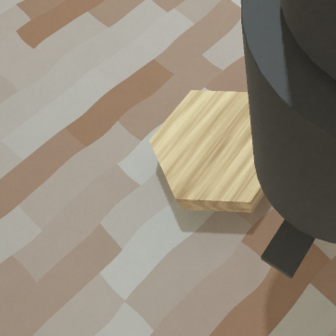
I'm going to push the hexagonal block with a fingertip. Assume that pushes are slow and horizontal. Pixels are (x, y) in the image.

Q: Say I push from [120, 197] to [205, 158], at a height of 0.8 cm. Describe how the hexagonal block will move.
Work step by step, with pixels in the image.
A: In the image, it goes mostly right.
The center of mass is at [221, 150].
The push's line passes through the center of mass.
Pushing right, through the center of mass, slides it with almost no turn.
Answer: It slides along with almost no turn.
